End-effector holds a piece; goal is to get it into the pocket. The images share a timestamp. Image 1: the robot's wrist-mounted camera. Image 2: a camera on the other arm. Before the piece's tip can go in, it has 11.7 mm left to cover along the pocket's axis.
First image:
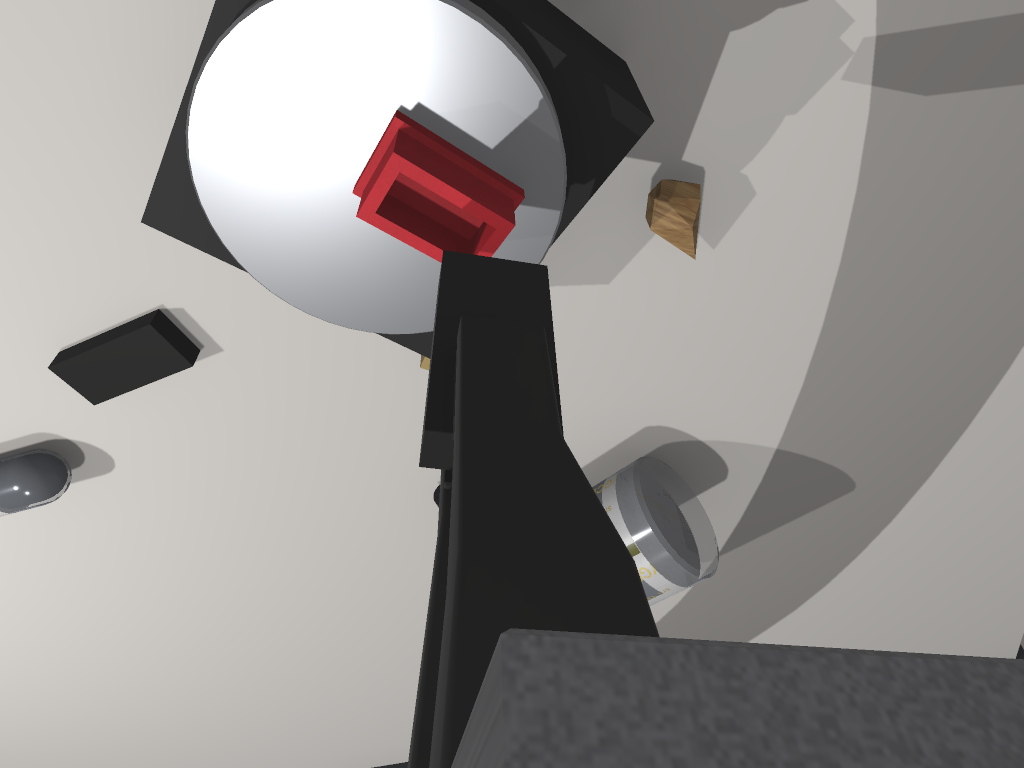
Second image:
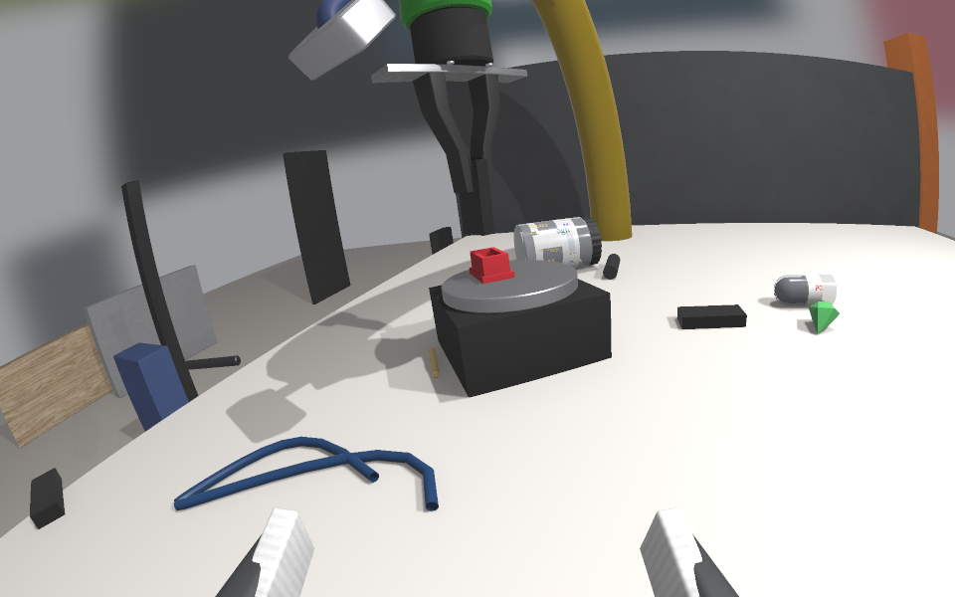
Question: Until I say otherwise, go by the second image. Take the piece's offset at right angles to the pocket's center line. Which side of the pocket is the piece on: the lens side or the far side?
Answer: the far side
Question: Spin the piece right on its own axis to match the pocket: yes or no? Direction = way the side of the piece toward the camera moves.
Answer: No
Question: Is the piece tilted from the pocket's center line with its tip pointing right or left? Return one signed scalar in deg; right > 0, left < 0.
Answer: -1
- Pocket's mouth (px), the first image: (436, 221)
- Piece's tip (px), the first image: (492, 275)
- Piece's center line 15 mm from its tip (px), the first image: (491, 316)
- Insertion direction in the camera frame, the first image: [-0.02, -0.69, 0.73]
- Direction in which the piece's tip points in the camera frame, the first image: [0.00, -0.70, 0.71]
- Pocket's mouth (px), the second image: (488, 252)
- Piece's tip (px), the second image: (478, 233)
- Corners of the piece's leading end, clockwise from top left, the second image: (463, 234), (473, 232), (494, 233), (484, 235)
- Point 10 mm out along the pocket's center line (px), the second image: (486, 238)
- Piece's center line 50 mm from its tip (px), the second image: (471, 165)
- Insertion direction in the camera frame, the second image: [0.13, 0.94, 0.31]
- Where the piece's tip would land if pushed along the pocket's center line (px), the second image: (480, 249)
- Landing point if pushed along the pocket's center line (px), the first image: (491, 248)
